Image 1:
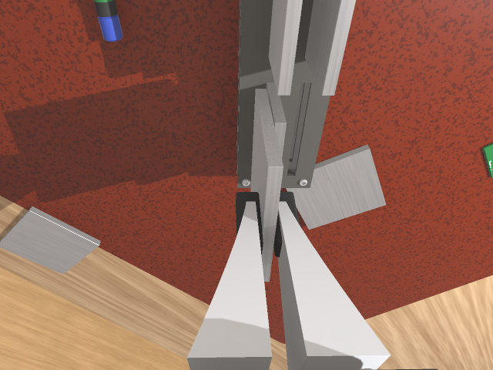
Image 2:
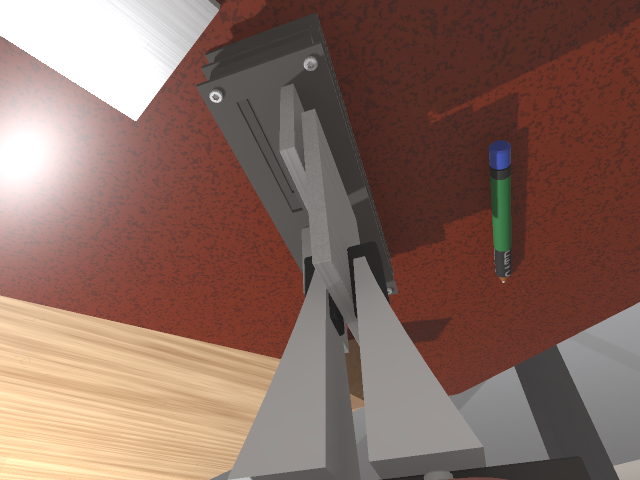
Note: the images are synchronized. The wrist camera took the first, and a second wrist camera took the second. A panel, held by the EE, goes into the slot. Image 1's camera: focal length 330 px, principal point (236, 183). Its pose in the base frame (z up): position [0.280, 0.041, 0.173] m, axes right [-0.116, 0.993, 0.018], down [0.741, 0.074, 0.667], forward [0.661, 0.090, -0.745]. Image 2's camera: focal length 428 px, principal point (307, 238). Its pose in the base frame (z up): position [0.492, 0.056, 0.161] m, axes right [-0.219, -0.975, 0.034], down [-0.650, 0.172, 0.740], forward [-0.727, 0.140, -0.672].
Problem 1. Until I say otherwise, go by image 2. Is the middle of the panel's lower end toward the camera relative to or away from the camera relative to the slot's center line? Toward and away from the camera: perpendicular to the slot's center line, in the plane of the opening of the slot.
toward
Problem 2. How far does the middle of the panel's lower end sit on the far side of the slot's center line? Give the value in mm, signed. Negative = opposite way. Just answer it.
-4.6
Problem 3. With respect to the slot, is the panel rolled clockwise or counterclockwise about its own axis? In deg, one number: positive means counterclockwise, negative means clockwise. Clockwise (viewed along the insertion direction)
0
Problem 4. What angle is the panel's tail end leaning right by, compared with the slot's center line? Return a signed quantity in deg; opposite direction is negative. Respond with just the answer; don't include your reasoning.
1
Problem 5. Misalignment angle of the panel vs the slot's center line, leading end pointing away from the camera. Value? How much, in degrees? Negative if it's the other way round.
-3
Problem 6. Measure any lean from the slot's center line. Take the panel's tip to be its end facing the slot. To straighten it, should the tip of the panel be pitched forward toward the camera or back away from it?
The tip should be pitched back away from the camera.
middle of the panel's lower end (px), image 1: (257, 144)
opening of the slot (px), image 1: (297, 134)
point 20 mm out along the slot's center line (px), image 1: (303, 155)
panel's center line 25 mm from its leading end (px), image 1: (260, 171)
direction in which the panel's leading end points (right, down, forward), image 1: [-0.02, -0.62, 0.79]
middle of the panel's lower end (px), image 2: (332, 172)
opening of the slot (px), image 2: (273, 162)
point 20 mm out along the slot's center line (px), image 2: (272, 193)
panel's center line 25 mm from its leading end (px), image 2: (338, 218)
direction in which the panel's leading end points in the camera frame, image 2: [-0.05, -0.78, 0.63]
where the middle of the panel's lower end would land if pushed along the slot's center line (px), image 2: (329, 151)
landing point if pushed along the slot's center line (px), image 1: (255, 130)
